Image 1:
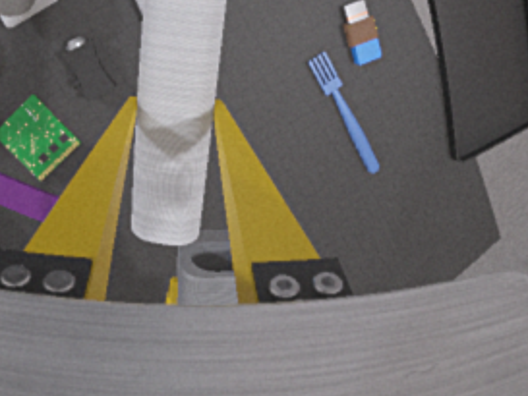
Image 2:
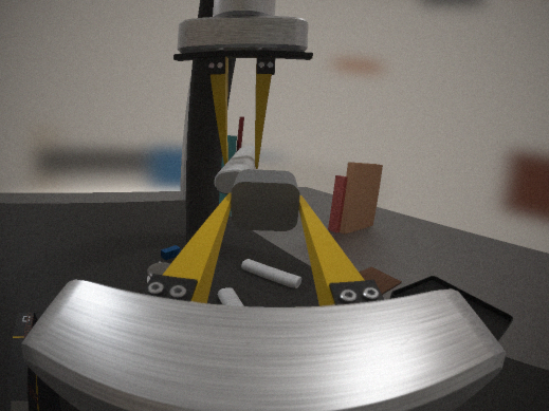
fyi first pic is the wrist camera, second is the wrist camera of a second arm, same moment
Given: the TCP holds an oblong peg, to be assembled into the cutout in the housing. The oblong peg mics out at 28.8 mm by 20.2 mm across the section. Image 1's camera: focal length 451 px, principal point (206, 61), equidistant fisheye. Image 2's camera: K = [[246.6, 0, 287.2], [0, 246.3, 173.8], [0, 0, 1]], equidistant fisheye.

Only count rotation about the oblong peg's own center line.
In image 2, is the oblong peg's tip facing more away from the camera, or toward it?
toward
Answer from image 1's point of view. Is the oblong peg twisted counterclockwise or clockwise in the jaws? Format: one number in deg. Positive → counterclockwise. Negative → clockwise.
-9
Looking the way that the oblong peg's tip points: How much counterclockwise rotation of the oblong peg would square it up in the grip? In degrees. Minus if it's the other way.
9
